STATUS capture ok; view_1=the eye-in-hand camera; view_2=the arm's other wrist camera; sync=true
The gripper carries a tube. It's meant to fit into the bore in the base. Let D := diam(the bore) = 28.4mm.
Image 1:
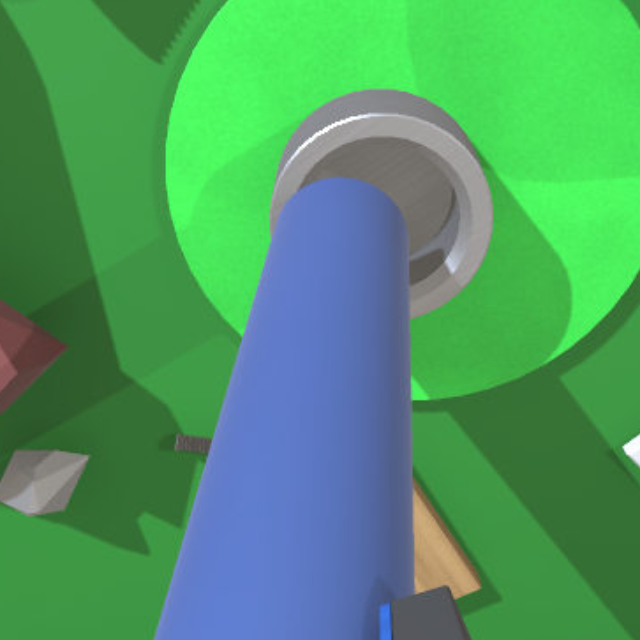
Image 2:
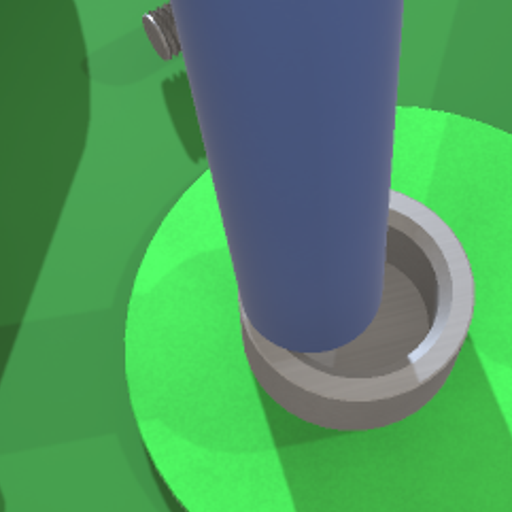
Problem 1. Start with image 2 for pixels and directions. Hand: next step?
Tilt the tube's tail end 3° right, pivoting on its tip. Shift the tube 8 mm right. Then push it straight in.
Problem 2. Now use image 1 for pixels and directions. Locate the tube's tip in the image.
(341, 241)
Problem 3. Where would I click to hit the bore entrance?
(381, 225)
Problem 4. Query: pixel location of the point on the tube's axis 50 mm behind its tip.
(320, 400)
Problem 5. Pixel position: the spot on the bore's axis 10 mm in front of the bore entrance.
(383, 248)
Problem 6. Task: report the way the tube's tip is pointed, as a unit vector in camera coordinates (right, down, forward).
[0.03, -0.52, 0.85]
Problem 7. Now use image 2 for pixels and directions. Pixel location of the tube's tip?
(311, 286)
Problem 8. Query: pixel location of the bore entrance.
(356, 288)
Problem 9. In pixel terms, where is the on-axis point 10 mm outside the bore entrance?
(360, 262)
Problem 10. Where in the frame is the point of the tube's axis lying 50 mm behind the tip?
(297, 121)
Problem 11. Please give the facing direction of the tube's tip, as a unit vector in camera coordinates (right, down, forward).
[0.06, 0.30, 0.95]
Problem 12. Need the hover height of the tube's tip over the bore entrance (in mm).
1 mm
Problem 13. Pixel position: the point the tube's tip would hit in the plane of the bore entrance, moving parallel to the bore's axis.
(311, 288)
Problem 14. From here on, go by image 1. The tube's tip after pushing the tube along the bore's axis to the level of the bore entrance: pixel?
(341, 239)
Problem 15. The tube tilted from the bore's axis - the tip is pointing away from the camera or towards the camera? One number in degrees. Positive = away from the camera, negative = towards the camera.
-1
